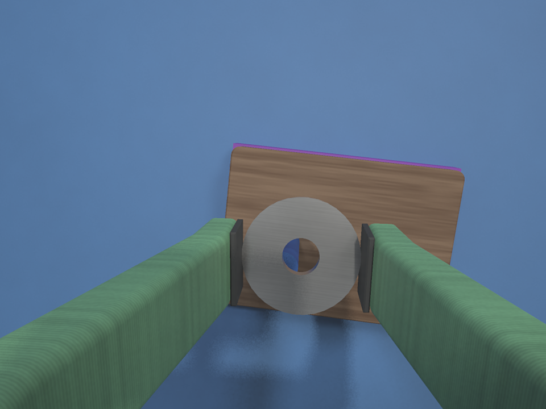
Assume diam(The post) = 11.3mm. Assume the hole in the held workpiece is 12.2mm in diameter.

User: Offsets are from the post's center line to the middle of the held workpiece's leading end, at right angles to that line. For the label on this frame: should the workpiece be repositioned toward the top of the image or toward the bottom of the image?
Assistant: Bottom
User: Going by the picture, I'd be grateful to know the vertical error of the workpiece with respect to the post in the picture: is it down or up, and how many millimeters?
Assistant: Up, 9.2 mm
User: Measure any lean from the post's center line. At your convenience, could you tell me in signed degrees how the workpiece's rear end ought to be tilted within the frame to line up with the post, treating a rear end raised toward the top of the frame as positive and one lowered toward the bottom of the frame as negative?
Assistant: -4°
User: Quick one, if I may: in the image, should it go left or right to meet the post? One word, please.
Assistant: left
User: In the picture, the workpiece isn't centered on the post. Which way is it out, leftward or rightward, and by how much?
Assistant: Rightward, 6.7 mm
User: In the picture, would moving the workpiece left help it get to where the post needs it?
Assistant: Yes
